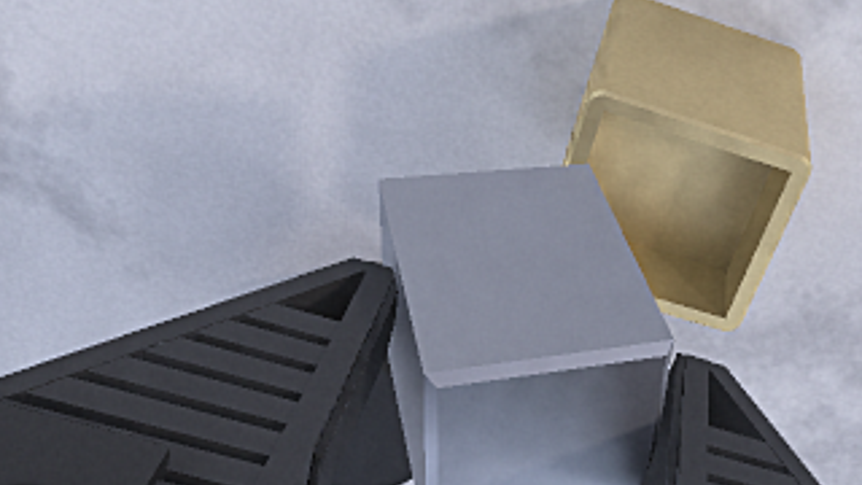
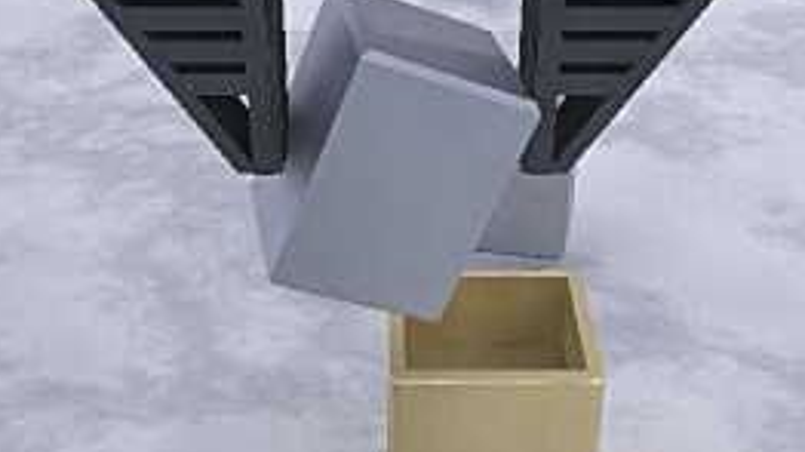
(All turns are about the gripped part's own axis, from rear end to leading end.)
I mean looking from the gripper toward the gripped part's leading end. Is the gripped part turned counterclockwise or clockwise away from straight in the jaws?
Counterclockwise
